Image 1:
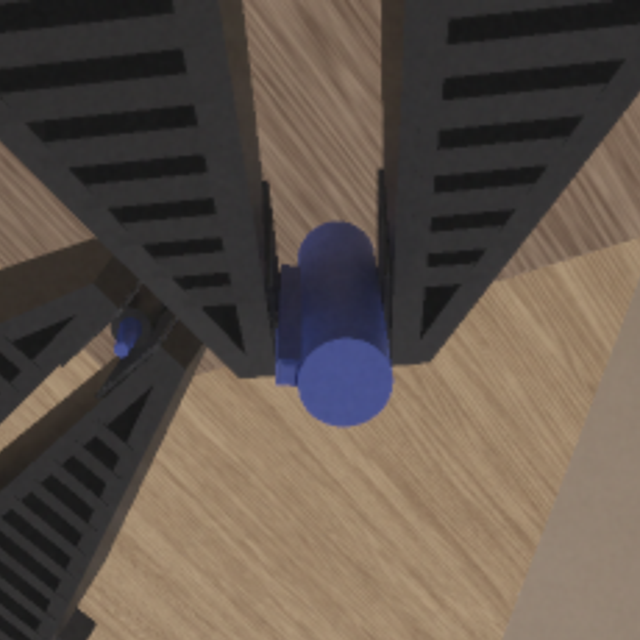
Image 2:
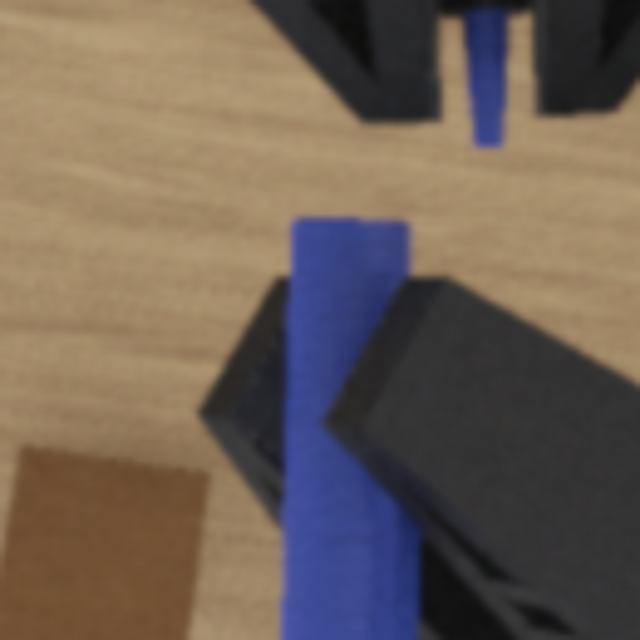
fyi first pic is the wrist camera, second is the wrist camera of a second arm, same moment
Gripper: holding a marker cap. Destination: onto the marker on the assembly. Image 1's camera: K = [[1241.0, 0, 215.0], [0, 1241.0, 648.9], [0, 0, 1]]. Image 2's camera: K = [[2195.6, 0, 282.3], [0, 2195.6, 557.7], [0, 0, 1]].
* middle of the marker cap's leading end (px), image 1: (335, 259)
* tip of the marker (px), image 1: (121, 350)
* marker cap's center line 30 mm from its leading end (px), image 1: (342, 351)
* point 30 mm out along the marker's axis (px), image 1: (81, 438)
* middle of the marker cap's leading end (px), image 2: (351, 220)
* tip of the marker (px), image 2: (489, 146)
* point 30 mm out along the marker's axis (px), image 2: (501, 578)
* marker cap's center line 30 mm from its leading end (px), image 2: (341, 576)
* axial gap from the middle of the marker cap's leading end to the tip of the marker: 3.1 mm
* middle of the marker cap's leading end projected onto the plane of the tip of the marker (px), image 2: (350, 182)
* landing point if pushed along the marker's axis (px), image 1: (336, 252)
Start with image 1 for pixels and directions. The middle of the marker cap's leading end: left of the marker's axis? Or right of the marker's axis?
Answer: right
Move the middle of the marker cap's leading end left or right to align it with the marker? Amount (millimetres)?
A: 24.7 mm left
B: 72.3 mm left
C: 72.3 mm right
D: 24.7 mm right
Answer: A
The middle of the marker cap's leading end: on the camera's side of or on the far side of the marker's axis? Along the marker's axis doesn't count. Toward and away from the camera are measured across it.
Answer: camera's side
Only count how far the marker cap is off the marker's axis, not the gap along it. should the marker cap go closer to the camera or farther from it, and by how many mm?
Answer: farther from the camera, 21.9 mm
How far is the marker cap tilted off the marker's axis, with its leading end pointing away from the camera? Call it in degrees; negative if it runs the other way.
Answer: -2
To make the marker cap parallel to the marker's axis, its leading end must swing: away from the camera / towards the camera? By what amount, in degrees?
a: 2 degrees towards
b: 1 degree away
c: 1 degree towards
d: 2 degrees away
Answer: d
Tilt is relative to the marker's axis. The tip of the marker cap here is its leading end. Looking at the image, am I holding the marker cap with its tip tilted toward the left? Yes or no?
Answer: Yes
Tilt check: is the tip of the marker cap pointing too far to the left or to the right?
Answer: left
